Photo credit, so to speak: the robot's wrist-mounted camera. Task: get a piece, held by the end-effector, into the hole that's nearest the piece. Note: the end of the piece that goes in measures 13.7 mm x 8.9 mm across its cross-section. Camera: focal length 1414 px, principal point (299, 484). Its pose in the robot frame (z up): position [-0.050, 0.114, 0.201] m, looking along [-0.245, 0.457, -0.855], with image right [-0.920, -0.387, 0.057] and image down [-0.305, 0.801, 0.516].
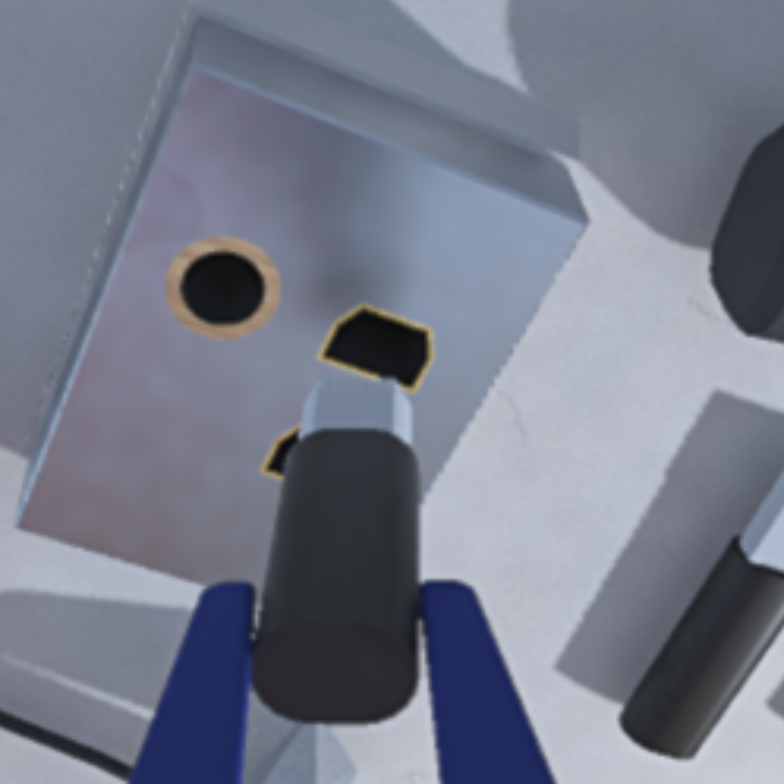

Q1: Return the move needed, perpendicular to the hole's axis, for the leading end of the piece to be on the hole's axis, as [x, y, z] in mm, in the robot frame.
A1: [-4.0, -1.4, 0.1]
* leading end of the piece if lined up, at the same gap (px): (389, 410)
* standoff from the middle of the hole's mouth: 16.3 mm
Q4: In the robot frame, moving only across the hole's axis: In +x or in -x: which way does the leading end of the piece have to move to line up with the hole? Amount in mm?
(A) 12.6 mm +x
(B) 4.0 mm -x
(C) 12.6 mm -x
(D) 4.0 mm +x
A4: B
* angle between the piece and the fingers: 3 deg
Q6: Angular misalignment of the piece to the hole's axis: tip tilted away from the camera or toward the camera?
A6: away
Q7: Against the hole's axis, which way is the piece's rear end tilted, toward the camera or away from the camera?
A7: toward
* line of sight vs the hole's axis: 31 deg
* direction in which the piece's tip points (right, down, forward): [0.07, -0.47, 0.88]
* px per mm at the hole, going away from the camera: 6.2
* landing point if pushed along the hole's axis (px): (351, 345)
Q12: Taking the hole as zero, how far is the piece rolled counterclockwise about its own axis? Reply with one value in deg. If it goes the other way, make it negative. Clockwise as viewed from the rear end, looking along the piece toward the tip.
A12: 24
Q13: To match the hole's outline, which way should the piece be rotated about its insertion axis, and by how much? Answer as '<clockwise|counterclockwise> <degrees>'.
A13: clockwise 24
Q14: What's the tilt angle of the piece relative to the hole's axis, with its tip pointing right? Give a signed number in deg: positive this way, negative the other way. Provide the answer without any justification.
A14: 4
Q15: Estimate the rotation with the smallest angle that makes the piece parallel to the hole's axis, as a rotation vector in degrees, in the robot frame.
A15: [-6, -8, 1]
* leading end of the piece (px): (357, 409)
